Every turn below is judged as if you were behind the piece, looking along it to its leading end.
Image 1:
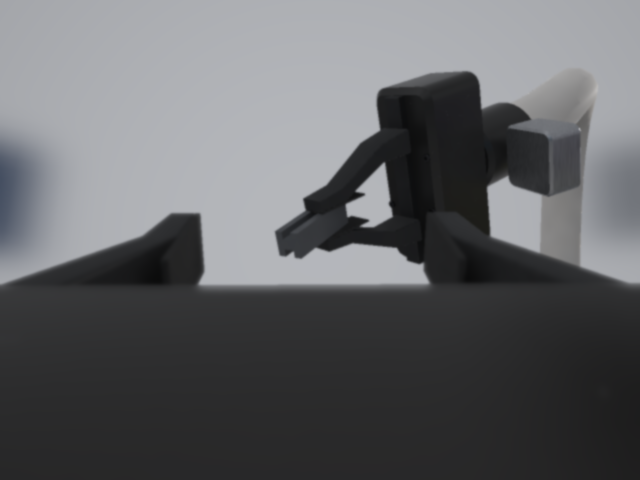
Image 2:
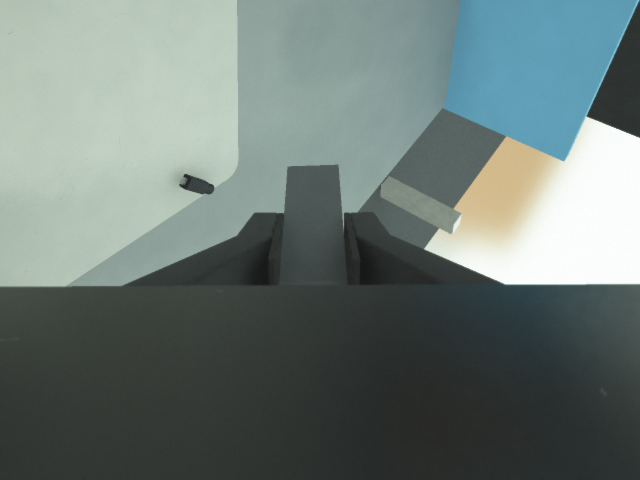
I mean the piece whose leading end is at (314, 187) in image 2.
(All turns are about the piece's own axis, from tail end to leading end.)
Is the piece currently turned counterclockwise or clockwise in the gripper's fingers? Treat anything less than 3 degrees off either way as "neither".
neither
